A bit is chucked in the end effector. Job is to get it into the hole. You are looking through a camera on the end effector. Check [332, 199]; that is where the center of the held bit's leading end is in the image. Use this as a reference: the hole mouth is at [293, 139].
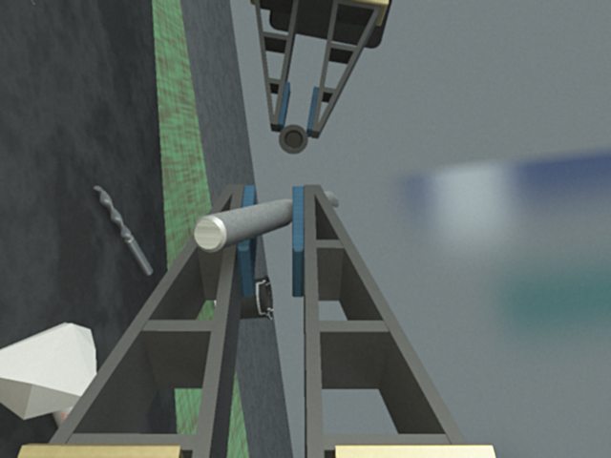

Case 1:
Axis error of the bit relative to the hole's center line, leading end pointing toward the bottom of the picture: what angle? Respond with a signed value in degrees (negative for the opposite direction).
1
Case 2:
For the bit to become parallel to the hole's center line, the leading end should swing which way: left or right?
Left
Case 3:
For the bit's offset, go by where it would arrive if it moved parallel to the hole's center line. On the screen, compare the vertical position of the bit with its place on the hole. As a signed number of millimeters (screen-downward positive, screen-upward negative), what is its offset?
+14.8 mm
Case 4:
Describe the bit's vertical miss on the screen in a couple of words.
Too far down
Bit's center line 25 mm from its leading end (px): [300, 207]
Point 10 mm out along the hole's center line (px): [293, 139]
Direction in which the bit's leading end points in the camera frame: [0.30, -0.13, 0.95]
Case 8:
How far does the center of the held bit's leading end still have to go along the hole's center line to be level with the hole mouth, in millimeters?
Hard to tell when looking along the axis: about 47 to 67 mm. A look from the side would settle it.
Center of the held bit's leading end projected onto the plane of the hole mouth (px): [321, 182]
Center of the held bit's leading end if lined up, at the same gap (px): [292, 137]
